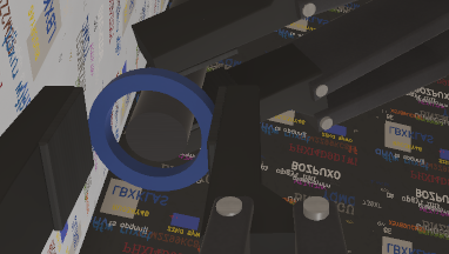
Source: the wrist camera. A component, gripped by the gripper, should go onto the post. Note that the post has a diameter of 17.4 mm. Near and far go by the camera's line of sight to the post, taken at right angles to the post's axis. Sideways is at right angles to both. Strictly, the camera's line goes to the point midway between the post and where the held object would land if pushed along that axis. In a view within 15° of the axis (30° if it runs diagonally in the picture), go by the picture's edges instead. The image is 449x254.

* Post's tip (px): (156, 137)
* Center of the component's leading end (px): (158, 126)
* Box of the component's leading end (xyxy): [94, 67, 221, 181]
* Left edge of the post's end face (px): (126, 128)
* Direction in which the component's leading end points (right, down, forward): [0.09, -0.35, 0.93]
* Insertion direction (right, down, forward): [0.01, -0.46, 0.89]
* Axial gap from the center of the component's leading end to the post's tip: 0.009 m
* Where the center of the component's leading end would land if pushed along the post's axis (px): (164, 107)
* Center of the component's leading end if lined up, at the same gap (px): (149, 157)
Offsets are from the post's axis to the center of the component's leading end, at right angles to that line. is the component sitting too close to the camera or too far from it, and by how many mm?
too close to the camera, 11 mm
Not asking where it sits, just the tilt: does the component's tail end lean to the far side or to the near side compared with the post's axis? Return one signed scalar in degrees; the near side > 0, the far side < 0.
5
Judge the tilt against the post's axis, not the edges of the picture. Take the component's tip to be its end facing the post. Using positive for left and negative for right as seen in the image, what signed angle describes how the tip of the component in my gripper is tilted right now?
-7°
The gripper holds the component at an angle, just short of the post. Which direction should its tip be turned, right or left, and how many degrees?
Left, 7 degrees
